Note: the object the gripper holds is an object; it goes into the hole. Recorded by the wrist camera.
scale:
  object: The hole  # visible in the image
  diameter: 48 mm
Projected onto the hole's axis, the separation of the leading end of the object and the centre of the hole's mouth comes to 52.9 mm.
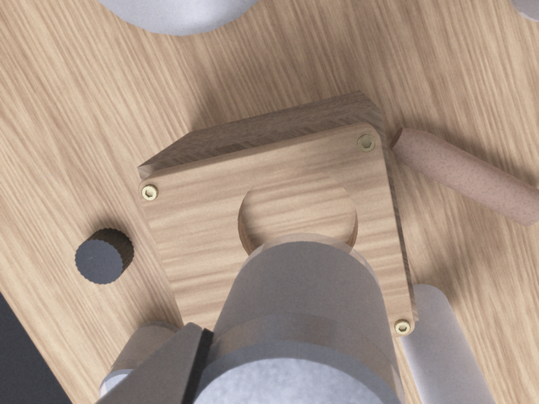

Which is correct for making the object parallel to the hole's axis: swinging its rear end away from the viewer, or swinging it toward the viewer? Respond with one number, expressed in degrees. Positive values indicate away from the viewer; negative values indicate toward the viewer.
1
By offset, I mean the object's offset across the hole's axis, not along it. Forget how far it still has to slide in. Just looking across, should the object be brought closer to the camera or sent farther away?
closer
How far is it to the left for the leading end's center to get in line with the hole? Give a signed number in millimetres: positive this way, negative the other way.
4.8
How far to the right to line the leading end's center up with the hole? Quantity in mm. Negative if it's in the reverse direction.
-4.8
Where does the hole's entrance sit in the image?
(297, 226)
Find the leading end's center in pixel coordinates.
(306, 299)
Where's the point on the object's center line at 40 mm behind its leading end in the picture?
(297, 391)
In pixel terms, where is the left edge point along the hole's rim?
(237, 222)
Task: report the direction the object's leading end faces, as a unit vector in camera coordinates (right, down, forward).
[0.12, -0.29, 0.95]
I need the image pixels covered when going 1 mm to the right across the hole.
2.5
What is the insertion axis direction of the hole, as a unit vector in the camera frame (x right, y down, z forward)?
[0.09, -0.31, 0.95]
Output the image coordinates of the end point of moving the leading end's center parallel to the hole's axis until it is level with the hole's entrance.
(308, 231)
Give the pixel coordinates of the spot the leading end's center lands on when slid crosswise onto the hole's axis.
(290, 291)
